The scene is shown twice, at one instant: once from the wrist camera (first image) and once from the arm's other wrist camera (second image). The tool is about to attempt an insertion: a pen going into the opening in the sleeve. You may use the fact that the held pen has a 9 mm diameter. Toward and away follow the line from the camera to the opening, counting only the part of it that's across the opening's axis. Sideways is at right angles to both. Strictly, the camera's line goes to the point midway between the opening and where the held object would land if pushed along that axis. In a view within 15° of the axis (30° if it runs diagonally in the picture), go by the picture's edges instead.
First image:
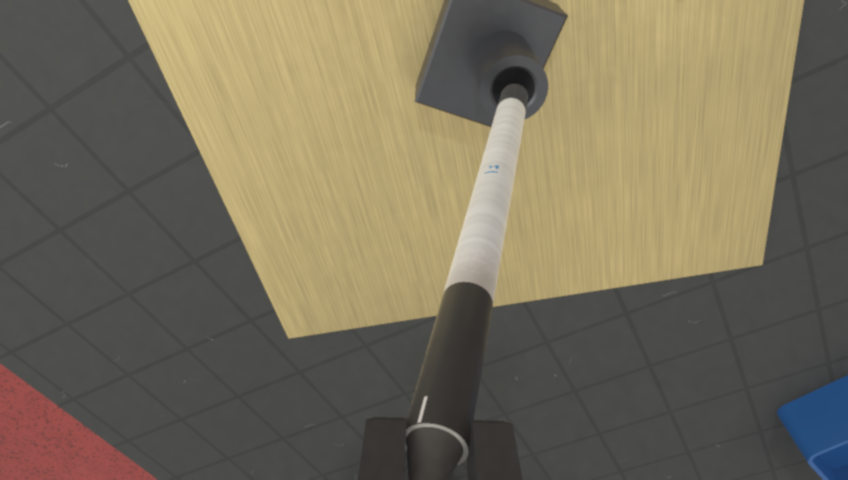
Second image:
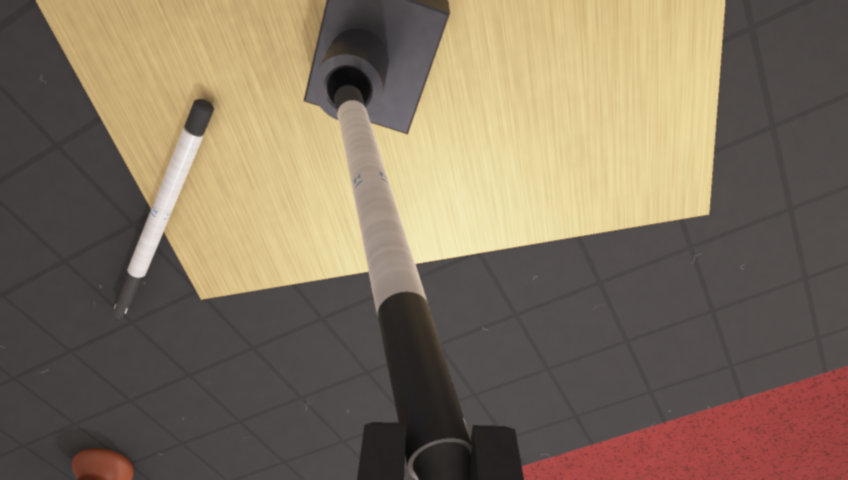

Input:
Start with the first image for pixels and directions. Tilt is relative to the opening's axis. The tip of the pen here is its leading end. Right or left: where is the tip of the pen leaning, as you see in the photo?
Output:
right
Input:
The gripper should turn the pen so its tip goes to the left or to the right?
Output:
So the tip goes to the left.
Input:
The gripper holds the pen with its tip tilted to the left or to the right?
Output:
The tip is tilted to the right.
